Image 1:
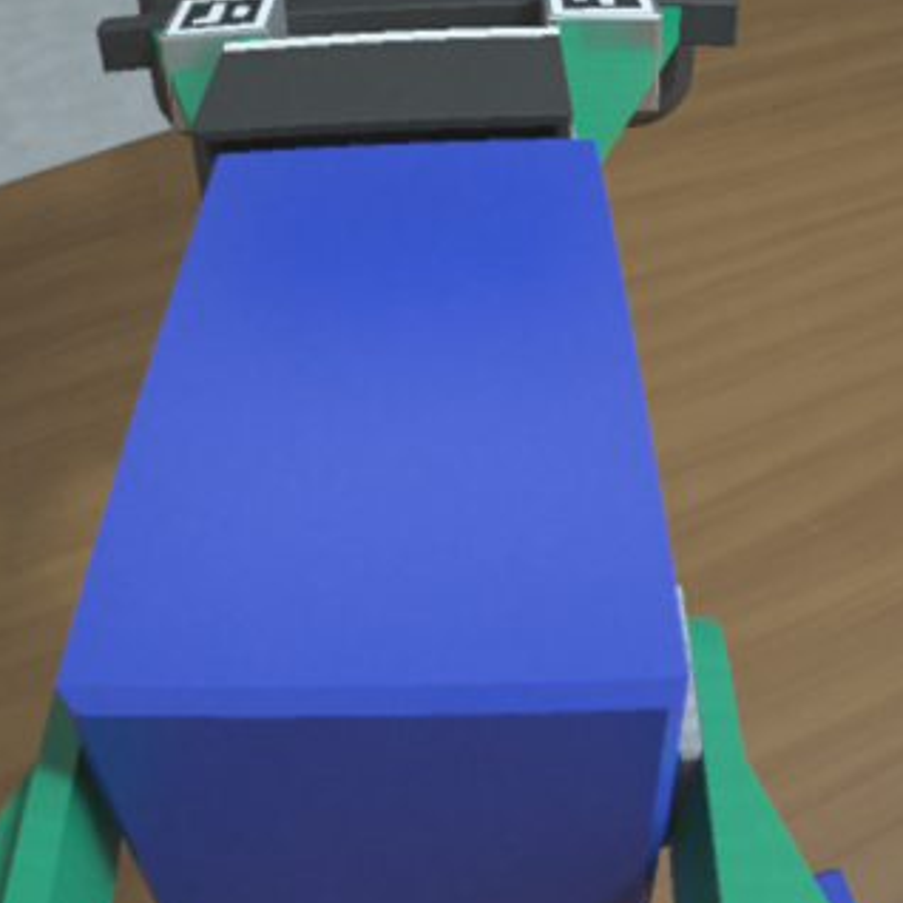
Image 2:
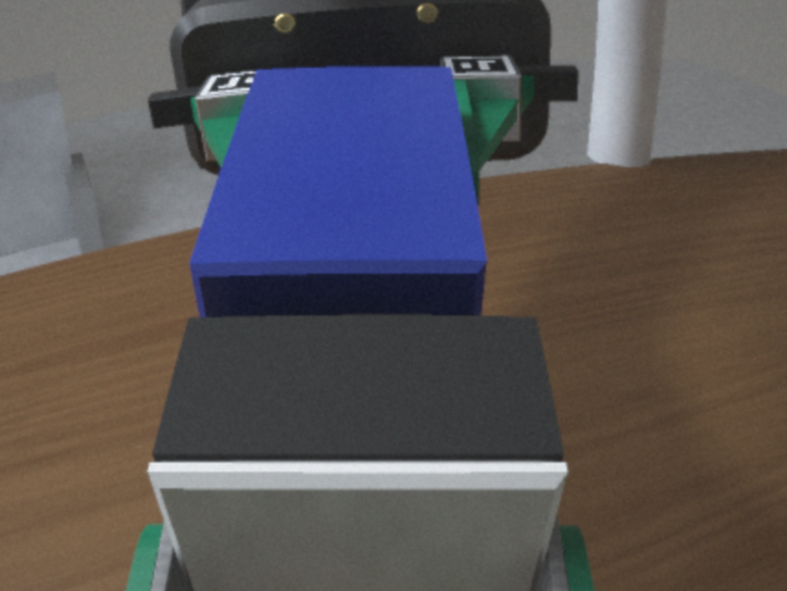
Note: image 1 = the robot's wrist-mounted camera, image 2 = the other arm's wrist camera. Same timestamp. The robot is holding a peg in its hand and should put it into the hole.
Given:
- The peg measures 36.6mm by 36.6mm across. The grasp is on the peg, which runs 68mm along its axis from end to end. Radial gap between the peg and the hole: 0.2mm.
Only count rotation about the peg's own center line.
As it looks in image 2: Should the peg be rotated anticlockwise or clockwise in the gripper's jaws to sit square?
Anticlockwise
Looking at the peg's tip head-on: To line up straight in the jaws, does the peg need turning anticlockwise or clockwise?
Anticlockwise
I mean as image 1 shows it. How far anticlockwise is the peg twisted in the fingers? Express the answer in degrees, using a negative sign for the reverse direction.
4
